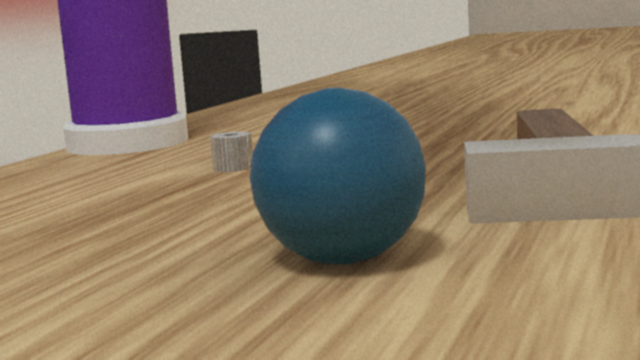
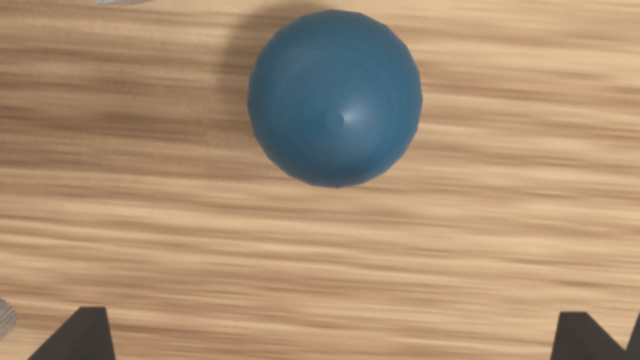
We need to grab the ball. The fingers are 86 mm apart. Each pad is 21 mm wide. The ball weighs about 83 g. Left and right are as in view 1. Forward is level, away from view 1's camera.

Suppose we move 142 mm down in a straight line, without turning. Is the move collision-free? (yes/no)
no
